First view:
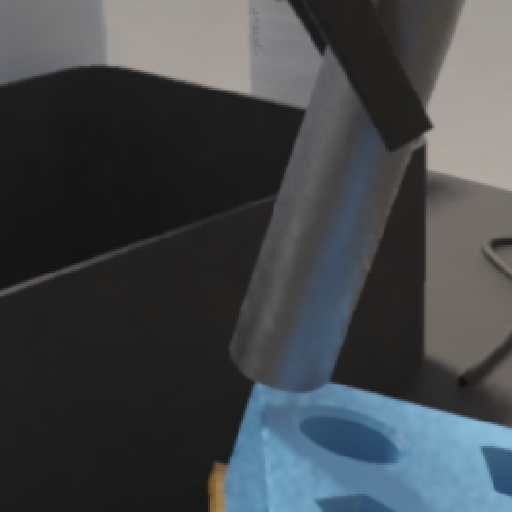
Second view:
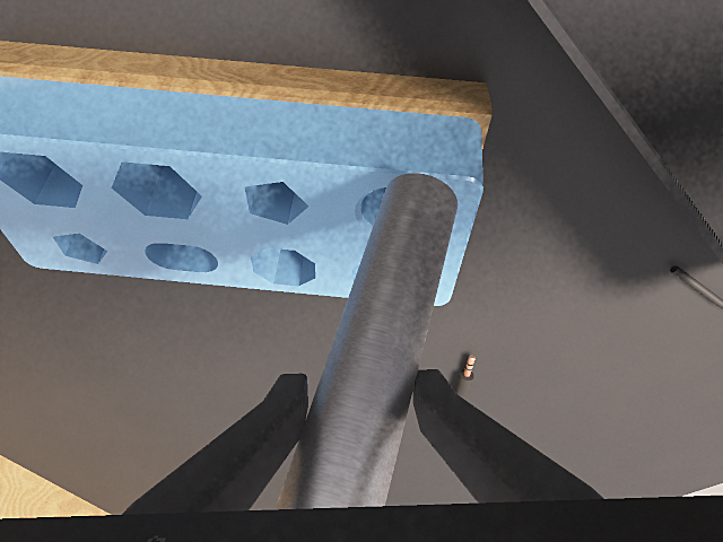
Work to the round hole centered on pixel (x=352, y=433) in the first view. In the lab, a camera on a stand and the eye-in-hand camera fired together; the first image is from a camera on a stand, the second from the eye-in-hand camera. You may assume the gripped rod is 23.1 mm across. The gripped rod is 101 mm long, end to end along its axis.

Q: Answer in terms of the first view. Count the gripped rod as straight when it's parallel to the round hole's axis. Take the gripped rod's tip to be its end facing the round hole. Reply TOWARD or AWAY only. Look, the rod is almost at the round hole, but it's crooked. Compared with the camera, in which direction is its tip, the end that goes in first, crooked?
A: AWAY
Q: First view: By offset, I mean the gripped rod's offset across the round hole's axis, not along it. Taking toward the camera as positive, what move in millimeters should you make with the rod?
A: 4 mm
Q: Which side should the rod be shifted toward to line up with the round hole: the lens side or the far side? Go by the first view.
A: the lens side
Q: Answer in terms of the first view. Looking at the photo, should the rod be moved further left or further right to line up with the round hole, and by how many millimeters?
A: Further right, 20 mm
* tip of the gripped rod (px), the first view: (280,362)
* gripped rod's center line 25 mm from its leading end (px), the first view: (312,268)
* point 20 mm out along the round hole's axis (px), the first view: (380,354)
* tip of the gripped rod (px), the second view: (421,200)
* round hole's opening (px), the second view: (394,214)
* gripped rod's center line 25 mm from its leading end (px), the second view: (402,262)
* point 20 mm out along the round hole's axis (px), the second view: (390,261)
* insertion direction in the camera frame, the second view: [0.09, -0.82, 0.56]
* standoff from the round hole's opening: 9 mm
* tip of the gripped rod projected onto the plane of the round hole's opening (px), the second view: (422,178)
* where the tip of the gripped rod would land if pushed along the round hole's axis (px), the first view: (267,399)
